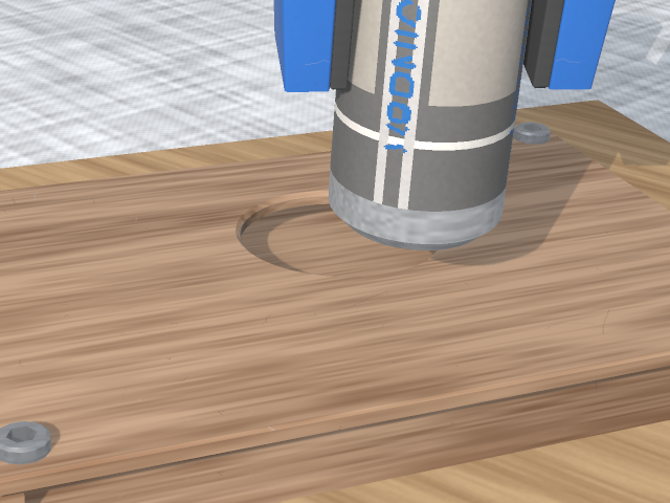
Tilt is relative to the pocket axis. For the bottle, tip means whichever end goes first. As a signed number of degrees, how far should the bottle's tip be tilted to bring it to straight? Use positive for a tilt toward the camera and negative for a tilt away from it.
+3°
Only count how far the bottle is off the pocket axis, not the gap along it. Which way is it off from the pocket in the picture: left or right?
Right
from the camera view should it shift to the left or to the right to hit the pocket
to the left
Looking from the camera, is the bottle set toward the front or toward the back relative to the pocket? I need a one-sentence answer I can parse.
It is set toward the front.
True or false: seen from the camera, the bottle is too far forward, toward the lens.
True
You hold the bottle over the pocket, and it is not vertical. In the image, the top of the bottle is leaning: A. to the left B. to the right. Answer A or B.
B
